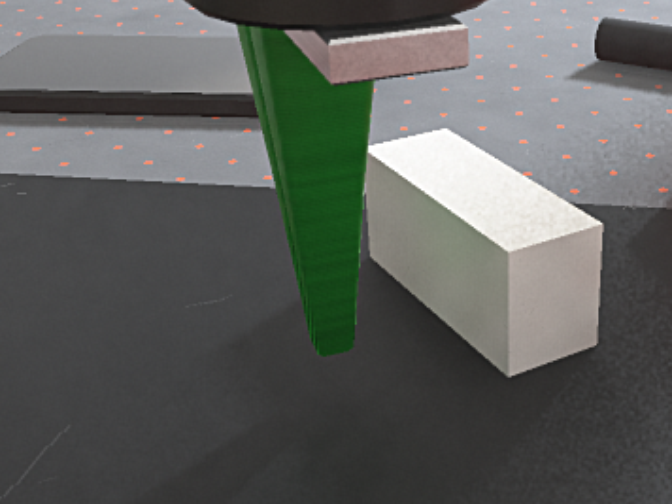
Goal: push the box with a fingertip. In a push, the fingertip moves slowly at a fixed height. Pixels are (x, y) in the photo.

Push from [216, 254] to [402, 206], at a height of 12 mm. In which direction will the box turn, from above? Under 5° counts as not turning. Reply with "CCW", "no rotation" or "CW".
CW
